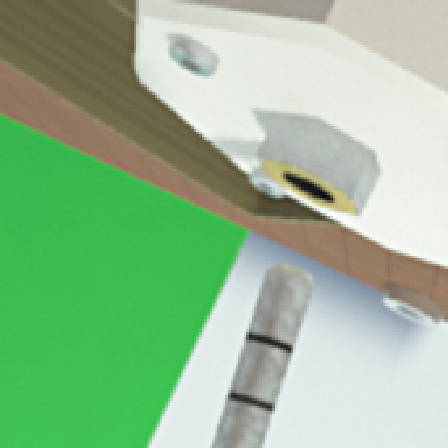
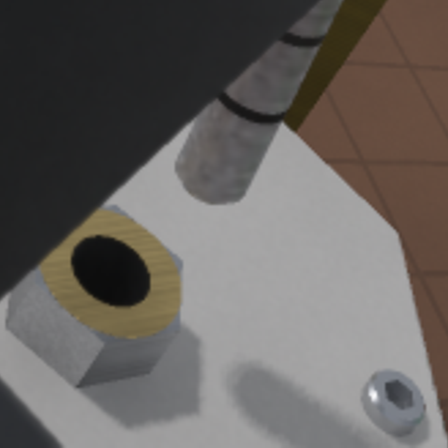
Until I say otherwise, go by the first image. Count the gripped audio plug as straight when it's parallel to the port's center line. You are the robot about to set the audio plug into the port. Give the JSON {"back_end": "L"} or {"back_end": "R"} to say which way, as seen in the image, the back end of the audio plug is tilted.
{"back_end": "R"}

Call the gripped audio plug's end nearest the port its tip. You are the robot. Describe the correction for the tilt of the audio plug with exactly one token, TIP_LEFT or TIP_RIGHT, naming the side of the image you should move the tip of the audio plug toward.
TIP_RIGHT

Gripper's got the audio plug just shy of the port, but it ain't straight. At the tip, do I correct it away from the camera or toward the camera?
Toward

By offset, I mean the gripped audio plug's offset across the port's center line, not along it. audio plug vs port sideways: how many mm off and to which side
3 mm, right

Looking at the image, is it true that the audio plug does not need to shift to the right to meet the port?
Yes

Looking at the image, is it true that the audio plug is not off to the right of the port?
No

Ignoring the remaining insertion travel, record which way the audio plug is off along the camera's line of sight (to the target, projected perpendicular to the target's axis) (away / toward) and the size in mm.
Away, 5 mm

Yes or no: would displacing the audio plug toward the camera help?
Yes

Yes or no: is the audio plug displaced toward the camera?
No
